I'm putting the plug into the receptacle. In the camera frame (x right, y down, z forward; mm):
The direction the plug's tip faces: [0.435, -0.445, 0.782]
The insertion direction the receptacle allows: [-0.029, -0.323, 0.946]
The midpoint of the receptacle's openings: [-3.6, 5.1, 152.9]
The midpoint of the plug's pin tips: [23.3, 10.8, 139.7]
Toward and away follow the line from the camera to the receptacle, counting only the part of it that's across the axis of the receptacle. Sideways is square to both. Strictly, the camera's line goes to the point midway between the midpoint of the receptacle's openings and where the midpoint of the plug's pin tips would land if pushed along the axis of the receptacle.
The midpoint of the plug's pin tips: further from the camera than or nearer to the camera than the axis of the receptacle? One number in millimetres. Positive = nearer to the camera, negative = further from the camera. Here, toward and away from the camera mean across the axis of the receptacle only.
-7.6

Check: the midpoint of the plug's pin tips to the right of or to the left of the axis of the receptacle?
right

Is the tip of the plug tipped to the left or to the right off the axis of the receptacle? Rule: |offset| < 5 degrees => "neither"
right
